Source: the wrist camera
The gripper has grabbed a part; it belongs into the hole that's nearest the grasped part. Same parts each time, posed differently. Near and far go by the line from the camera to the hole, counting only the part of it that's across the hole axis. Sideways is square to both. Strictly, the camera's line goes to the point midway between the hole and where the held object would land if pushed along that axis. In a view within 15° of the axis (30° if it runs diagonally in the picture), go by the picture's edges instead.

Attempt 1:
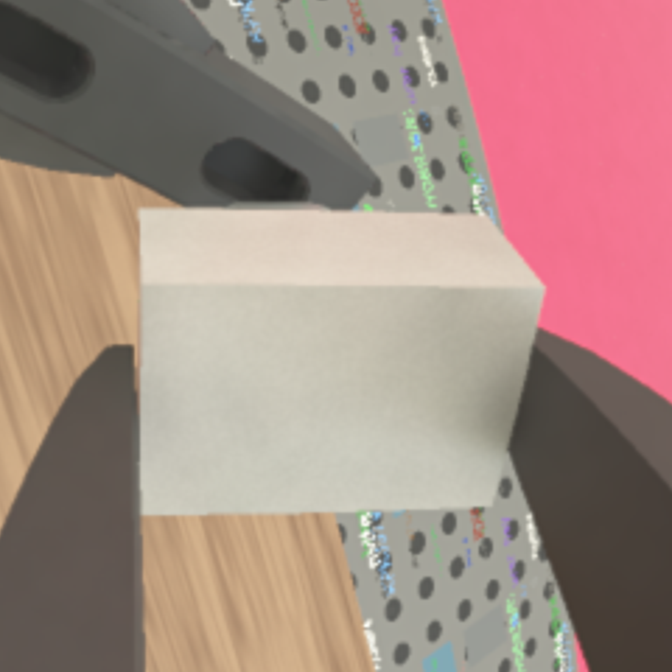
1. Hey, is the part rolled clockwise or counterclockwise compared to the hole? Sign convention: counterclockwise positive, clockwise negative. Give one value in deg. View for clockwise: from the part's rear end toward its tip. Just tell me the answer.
+35

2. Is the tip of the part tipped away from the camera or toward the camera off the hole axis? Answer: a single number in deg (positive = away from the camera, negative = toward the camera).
+16

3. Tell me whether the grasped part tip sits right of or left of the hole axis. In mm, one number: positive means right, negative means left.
-1.9

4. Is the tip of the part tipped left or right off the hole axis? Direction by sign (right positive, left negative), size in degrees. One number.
+6

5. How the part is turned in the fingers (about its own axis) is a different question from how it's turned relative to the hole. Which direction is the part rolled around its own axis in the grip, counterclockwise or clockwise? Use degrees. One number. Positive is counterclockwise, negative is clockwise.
-3

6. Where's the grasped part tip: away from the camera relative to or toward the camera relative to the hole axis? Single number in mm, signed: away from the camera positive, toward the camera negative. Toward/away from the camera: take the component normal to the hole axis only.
+0.8

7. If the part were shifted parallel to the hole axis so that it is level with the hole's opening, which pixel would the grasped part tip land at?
[250, 188]

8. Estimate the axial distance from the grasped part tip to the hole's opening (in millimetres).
14.9 mm

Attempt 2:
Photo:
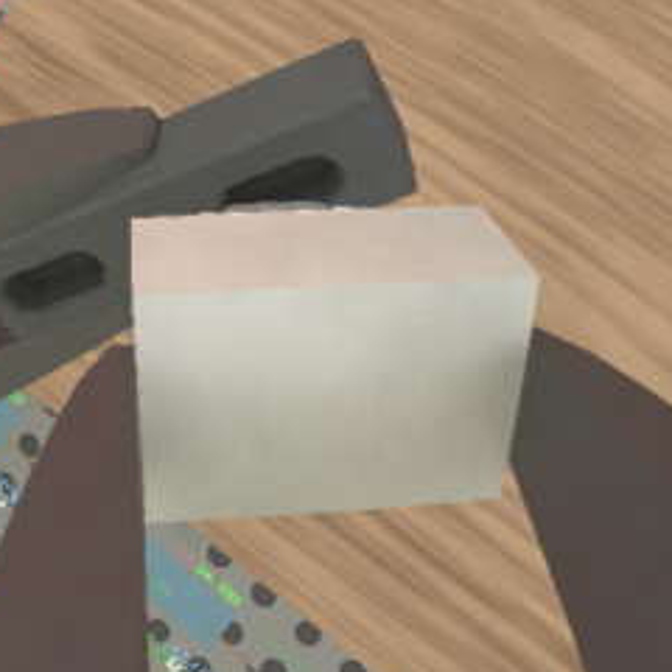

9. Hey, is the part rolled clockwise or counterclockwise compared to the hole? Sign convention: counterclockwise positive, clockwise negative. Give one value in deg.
-27

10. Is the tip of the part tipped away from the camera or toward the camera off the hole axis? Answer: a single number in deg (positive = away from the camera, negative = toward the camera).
+15

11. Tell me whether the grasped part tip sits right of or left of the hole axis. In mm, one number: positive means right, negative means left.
-1.8

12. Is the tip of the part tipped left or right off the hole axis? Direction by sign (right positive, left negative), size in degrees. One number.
-7

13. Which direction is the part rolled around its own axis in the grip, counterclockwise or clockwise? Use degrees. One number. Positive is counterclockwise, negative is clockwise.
0

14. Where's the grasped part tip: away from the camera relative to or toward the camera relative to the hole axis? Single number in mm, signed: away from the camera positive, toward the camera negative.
-1.3

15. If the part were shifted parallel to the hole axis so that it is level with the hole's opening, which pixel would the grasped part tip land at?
[273, 189]

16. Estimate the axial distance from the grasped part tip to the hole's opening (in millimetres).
12.5 mm

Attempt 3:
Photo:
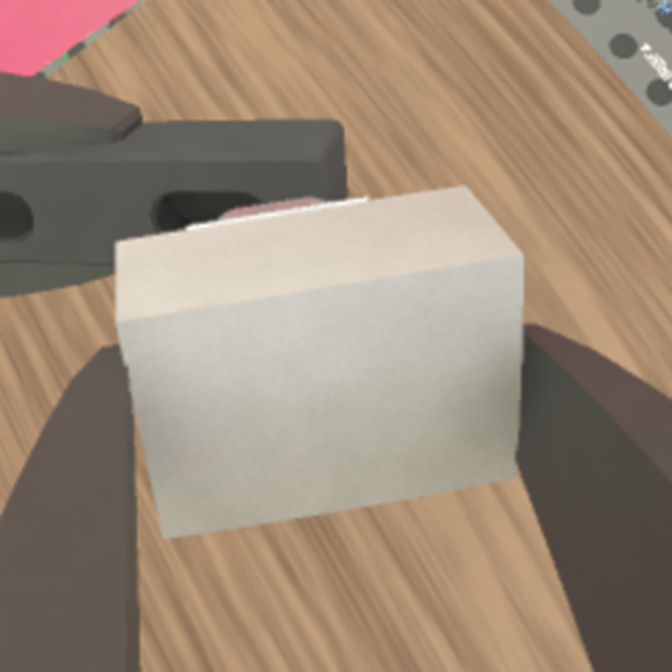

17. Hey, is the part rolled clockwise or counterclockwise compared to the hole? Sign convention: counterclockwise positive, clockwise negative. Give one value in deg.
+2

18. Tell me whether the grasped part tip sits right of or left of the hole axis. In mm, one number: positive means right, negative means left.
+18.2

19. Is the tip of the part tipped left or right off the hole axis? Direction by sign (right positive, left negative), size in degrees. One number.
-21

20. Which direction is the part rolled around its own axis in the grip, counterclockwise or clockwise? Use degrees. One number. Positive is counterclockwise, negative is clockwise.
+7

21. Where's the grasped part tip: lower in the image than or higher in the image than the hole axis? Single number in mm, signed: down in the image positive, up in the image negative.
-9.1

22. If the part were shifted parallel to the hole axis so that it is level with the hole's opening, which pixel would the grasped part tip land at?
[290, 196]

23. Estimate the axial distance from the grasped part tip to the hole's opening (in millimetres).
15.7 mm

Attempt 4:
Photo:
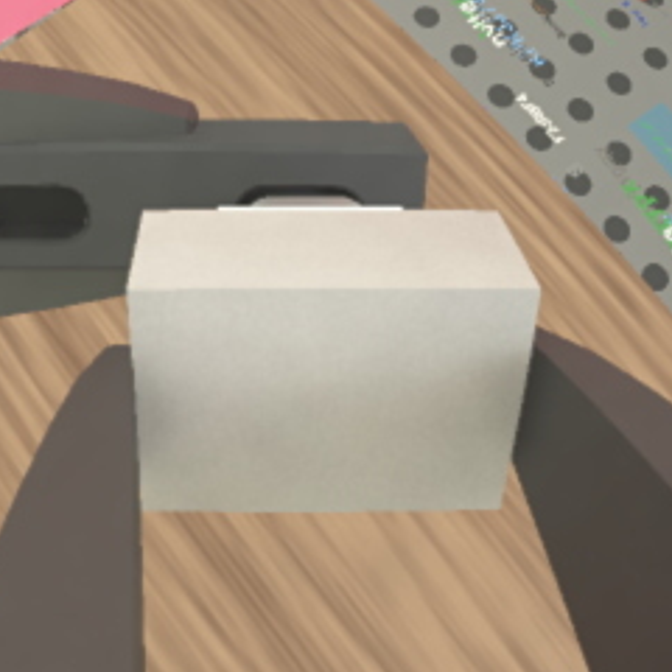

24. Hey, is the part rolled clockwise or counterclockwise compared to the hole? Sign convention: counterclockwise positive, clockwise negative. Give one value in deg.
+1

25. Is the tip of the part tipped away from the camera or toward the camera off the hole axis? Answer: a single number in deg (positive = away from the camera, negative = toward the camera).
-5

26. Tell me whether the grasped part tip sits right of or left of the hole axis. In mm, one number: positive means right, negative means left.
+0.9

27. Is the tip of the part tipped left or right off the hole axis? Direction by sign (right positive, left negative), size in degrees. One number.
+2

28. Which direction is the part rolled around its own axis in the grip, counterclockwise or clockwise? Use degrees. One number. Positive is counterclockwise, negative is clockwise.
0

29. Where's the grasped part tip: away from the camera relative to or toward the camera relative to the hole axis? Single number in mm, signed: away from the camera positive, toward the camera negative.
-2.4

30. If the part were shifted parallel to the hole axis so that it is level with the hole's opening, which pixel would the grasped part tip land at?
[301, 205]

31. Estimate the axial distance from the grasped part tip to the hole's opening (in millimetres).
9.9 mm
